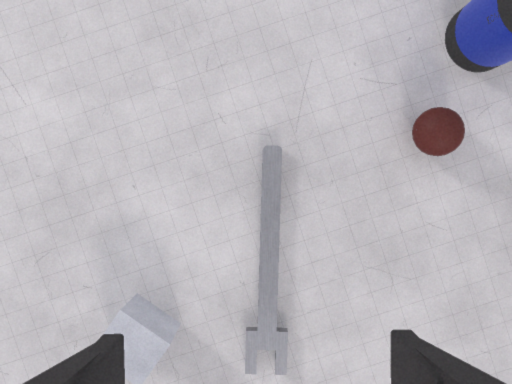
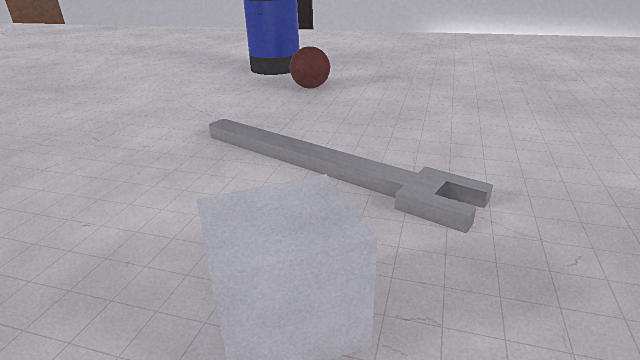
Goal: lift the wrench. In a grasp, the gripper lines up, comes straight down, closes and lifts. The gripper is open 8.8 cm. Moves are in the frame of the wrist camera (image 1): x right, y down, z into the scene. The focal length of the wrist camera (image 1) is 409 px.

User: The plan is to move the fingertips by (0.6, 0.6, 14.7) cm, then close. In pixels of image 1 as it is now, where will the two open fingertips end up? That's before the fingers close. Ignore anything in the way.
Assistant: (201, 283) and (328, 281)

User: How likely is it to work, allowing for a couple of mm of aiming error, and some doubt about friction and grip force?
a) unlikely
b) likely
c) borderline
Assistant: b

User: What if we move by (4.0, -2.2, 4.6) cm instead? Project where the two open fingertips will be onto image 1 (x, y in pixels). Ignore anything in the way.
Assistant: (248, 270) and (446, 267)

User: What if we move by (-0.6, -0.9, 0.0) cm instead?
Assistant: (106, 336) and (371, 332)

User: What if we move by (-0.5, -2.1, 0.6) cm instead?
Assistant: (116, 296) and (370, 293)

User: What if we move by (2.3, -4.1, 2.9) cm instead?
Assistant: (205, 230) and (423, 227)

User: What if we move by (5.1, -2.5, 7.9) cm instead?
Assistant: (270, 253) and (438, 251)
